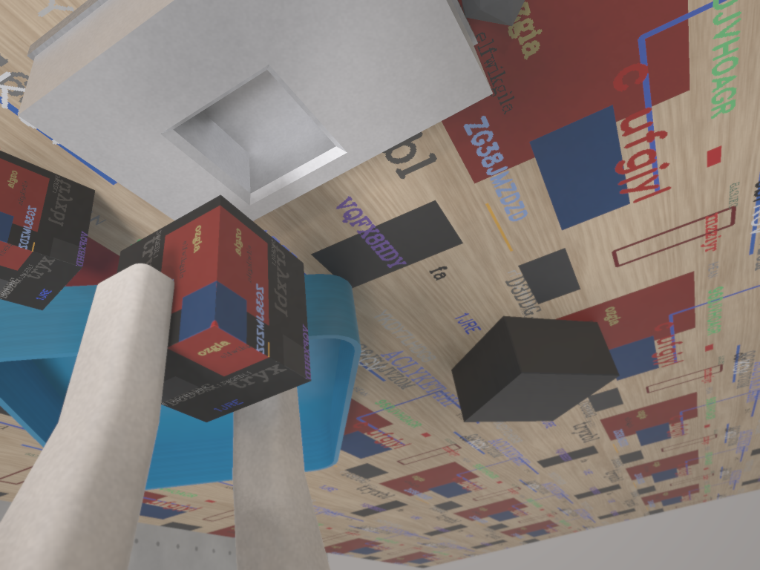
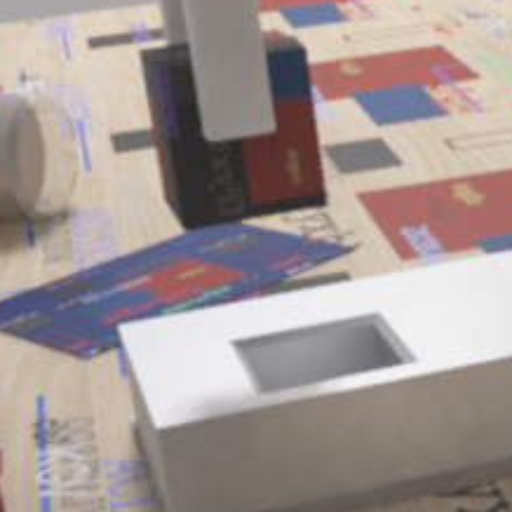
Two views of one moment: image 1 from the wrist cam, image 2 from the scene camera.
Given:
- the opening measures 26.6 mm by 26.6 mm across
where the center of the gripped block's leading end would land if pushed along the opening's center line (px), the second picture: [266, 356]

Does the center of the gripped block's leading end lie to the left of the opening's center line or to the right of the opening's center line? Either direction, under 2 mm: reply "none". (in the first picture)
left

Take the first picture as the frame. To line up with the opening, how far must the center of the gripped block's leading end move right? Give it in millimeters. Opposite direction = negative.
+9
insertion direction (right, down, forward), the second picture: [0.09, 0.93, 0.37]

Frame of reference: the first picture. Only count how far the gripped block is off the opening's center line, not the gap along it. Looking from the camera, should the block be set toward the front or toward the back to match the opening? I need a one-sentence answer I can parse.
It should be set toward the front.

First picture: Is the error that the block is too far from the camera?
Yes
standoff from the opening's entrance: 30 mm
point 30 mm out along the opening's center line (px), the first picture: [263, 244]
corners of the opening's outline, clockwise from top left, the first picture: [172, 135], [267, 75], [336, 151], [250, 198]
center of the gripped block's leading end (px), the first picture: [216, 257]

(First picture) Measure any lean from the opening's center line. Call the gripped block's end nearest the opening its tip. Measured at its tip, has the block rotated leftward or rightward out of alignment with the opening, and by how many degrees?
Rightward, 2°

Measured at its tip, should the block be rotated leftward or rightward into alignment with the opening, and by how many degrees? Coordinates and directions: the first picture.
Leftward, 2°
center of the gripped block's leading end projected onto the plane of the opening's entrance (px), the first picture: [216, 155]
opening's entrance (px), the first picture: [258, 143]
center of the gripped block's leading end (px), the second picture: [244, 203]
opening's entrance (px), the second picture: [321, 351]

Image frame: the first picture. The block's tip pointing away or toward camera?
away
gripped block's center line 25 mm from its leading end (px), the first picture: [210, 364]
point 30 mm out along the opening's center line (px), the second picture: [300, 197]
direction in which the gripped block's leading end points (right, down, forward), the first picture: [-0.13, -0.80, 0.59]
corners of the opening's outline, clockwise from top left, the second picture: [239, 341], [372, 315], [408, 360], [265, 389]
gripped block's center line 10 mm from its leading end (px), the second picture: [235, 149]

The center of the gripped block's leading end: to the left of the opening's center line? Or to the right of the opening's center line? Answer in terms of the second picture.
left
